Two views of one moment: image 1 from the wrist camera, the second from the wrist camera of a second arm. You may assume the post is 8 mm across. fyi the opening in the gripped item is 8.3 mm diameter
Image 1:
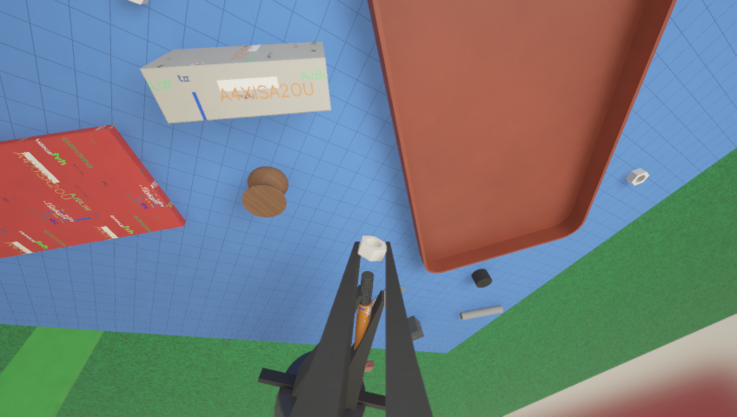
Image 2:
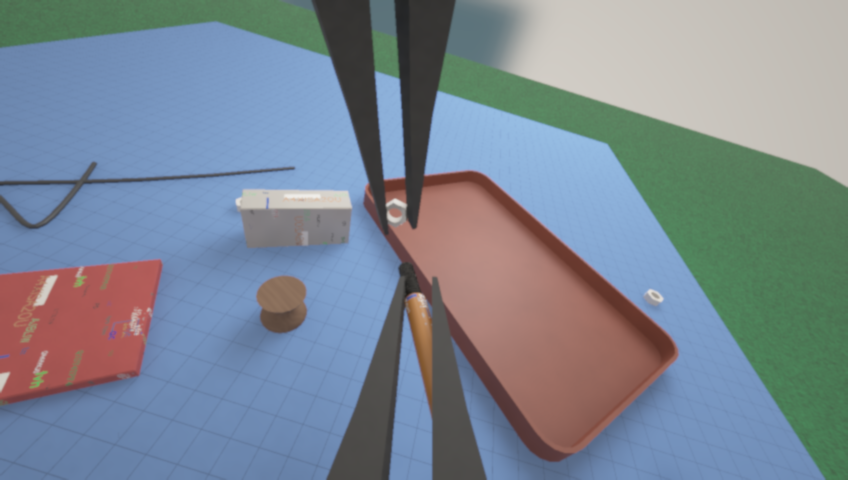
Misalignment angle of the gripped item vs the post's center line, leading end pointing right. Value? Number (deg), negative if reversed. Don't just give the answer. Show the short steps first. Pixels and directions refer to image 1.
Leading end at (369, 253)
10 mm back along its center line: (376, 237)
If it were straight, that would be at (371, 238)
The difference has a component of 4.7 px right
At about 2.01 px/mm, that's 4.7 / 2.01 = 2.3 mm
Its rear end leans asin(2.3 / 10) = 13° that way, so its leading end points left
Final answer: -13
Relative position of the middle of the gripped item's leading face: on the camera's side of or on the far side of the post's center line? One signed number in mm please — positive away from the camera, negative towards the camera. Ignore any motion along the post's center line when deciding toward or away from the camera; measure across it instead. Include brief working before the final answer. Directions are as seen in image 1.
Image 1: leading end at (369, 253), post at (367, 275)
Image 2: leading end at (394, 215), post at (405, 267)
Let g be the gap along the axis, d the offset away from image 1's camera, and s the offset to the right in image 1
s ≈ 0.0 mm
In image 1 it looks 10.6 mm out along the axis: 0.72 g + 0.69 d = 10.6
In image 2 it looks 29.3 mm out along the axis: 0.64 g - 0.76 d - 0.1 s = 29.3
Solving: g = 28.6 mm, d = -14.5 mm
Final answer: -14.5
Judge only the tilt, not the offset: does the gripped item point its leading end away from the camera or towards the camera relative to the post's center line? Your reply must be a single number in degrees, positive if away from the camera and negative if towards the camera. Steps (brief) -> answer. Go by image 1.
Leading end at (369, 253)
10 mm back along its center line: (376, 237)
If it were straight, that would be at (371, 238)
The difference has a component of 2.0 px away from the camera
At about 1.18 px/mm, that's 2.0 / 1.18 = 1.7 mm
Its rear end leans asin(1.7 / 10) = 10° that way, so its leading end points towards the camera
Final answer: -10
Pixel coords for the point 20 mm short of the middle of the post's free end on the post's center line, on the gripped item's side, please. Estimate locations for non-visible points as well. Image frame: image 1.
(370, 249)
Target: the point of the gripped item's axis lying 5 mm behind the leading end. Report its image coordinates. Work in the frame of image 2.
(395, 212)
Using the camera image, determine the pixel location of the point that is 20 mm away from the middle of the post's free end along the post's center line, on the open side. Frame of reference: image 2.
(399, 245)
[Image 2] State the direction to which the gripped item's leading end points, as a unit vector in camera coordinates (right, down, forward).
[-0.03, 0.43, -0.90]
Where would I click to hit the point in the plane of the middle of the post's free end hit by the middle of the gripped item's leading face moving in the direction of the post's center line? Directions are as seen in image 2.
(403, 244)
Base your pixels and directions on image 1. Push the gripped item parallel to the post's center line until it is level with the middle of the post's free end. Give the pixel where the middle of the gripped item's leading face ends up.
(365, 293)
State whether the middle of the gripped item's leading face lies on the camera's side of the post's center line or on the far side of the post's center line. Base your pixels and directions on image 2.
camera's side
